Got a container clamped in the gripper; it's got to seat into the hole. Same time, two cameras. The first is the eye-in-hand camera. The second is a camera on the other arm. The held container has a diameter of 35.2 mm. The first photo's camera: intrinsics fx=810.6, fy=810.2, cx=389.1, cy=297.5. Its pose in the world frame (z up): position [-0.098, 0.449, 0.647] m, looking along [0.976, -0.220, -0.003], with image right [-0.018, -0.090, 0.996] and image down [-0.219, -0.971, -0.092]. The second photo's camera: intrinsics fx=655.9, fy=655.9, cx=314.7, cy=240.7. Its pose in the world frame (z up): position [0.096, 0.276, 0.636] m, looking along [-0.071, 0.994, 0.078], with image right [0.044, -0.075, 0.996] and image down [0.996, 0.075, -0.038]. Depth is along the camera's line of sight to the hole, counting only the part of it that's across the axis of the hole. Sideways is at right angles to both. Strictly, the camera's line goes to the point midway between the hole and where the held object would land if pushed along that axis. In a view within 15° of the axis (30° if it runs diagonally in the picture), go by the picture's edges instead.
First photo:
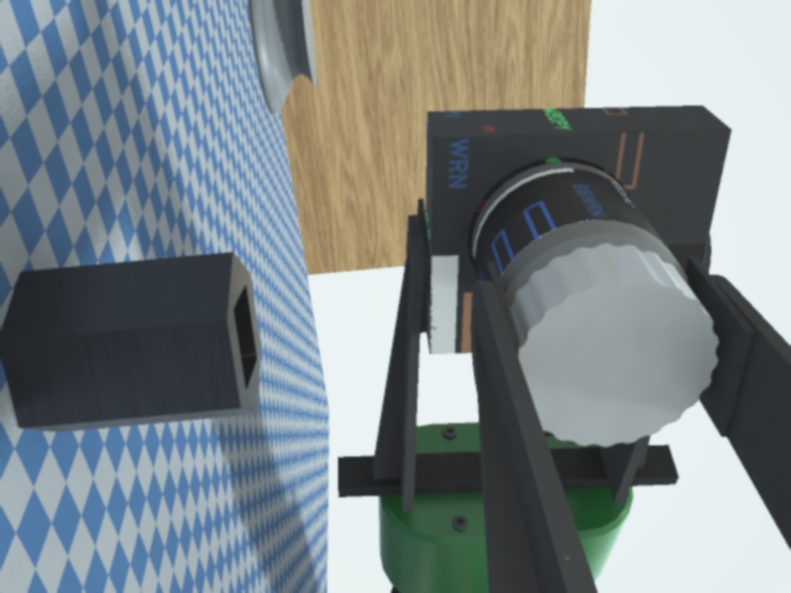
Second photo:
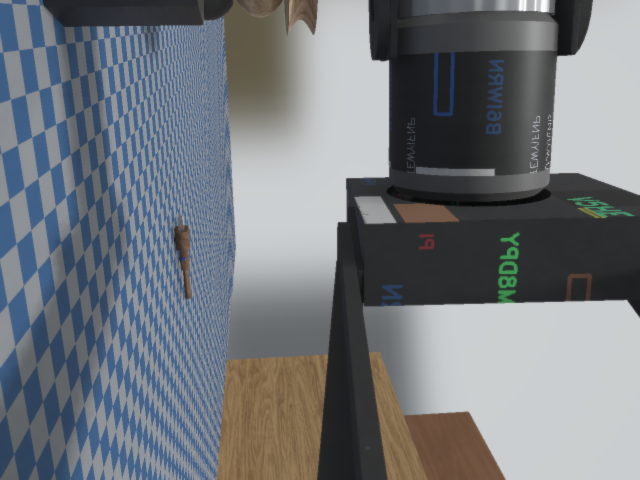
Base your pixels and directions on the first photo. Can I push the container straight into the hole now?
Yes. It's lined up and straight, so slide it straight in.
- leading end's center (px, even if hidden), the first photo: [552, 236]
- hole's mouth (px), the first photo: [551, 236]
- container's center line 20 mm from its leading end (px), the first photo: [574, 281]
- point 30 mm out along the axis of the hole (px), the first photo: [586, 310]
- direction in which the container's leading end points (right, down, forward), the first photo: [-0.04, -0.51, 0.86]
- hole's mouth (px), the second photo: [466, 191]
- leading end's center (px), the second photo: [466, 189]
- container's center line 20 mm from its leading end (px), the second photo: [469, 99]
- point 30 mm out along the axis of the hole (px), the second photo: [471, 53]
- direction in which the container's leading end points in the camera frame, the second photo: [0.02, 0.97, 0.24]
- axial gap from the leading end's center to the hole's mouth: 0.0 cm
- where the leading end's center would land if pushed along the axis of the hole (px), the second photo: [466, 190]
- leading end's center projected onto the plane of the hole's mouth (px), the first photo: [551, 235]
